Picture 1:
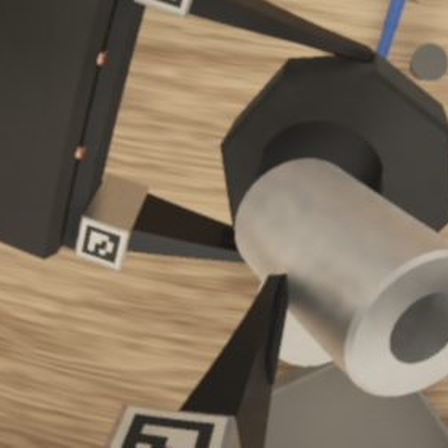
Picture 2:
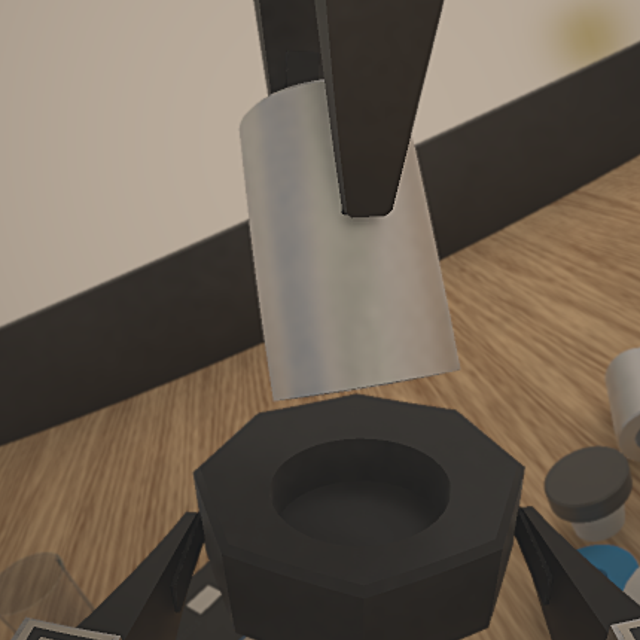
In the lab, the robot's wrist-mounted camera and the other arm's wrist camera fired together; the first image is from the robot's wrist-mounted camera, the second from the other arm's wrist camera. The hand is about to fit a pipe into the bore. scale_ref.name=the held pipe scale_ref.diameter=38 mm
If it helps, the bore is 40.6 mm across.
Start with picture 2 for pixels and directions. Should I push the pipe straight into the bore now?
No. Tilt the pipe's back end 9.5° to the right and 30.0° nearer to the camera, pivoting on its tip. Shift the pipe 1 mm to the left and 4 mm further from the camera. Then push it straight in.
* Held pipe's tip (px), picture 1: (298,220)
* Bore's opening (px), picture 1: (319,179)
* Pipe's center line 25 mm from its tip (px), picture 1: (343,260)
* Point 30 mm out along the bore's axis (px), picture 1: (312,222)
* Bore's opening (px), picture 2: (360,486)
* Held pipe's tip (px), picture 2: (367,387)
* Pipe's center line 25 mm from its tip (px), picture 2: (347,268)
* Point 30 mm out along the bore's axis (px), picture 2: (360,373)
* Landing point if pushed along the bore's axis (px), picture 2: (367,496)
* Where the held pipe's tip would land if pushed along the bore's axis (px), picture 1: (307,180)
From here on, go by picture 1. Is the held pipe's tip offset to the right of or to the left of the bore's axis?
Left
